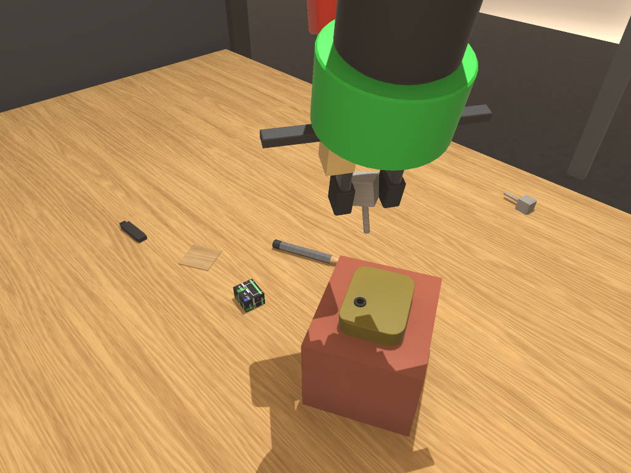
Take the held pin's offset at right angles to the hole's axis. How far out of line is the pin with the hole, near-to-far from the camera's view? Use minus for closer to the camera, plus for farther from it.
-1.7 mm
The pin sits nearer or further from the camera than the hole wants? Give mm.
Nearer, 1.7 mm.
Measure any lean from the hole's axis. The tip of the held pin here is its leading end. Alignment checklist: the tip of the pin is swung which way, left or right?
right
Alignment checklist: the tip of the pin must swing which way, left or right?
left
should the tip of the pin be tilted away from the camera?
yes
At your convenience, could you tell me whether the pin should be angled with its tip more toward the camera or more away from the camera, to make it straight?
Away
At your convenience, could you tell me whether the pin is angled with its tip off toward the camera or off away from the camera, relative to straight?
Toward
